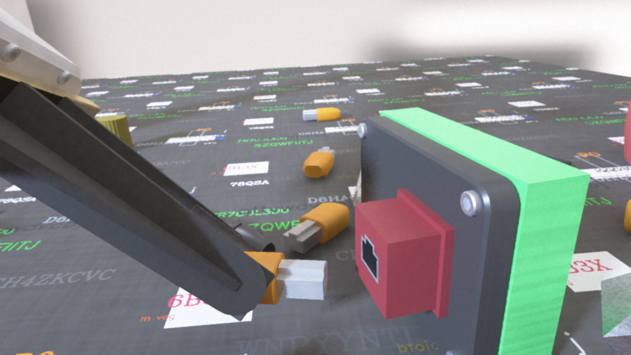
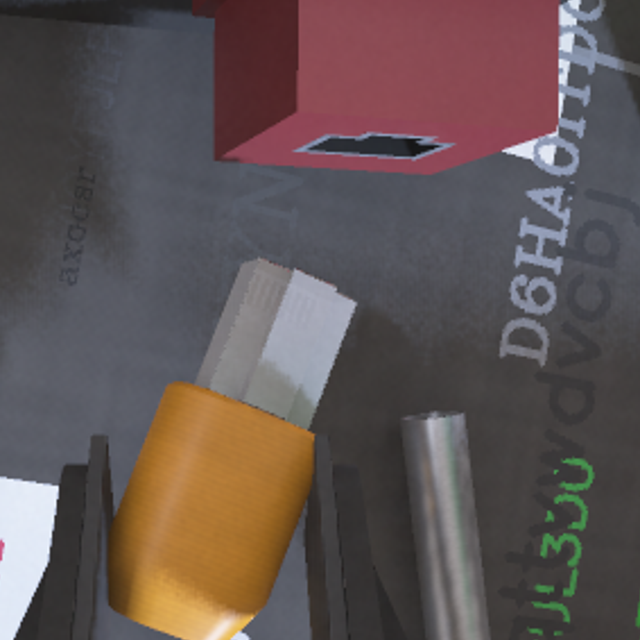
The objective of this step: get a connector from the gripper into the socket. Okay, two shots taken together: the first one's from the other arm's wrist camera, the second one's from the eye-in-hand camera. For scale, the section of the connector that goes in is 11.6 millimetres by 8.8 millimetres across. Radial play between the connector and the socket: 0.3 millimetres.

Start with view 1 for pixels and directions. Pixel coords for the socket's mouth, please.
(369, 258)
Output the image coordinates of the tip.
(325, 279)
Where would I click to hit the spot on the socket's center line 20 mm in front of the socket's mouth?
(306, 270)
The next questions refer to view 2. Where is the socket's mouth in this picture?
(373, 147)
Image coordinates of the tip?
(299, 280)
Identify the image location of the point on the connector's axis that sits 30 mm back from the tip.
(196, 543)
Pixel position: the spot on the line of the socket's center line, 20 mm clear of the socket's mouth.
(370, 345)
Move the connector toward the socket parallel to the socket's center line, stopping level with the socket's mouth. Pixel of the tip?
(300, 158)
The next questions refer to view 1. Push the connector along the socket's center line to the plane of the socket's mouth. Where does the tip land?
(364, 272)
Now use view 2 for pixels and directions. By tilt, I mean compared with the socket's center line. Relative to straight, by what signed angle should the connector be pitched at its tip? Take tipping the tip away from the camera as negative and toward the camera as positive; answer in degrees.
+9°
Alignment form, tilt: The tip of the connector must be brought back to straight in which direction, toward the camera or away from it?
The tip must be brought back 9° toward the camera.
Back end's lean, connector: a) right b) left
b
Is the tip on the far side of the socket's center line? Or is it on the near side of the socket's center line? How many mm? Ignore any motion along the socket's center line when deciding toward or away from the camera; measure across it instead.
Far side, 5.8 mm
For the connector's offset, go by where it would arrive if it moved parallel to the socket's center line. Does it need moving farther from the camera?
No.
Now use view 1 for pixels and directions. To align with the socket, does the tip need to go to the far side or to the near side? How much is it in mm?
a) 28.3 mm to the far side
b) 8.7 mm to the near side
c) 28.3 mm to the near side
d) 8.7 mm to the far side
b
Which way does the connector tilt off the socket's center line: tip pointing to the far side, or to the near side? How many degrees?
Near side, 18°
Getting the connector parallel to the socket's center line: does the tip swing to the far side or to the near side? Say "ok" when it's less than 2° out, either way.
Far side
